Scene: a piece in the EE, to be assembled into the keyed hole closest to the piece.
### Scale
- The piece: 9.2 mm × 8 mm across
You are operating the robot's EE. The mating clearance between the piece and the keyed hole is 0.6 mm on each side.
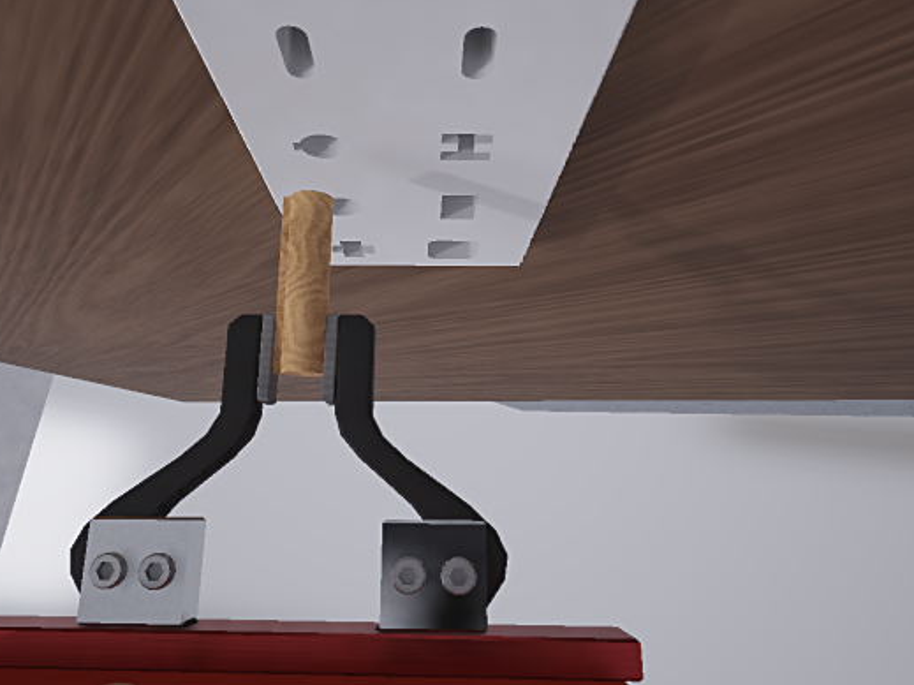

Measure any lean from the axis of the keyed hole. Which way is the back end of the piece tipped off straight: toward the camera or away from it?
The back end is tipped away from the camera.

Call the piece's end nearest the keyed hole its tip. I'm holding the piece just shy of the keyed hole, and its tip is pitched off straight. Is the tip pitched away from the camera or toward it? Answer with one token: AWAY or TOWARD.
TOWARD

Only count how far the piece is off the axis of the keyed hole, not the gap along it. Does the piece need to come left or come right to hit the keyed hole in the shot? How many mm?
Right, 1.6 mm

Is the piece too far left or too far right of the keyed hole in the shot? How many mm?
Left, 1.6 mm

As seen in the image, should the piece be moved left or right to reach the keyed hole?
Right
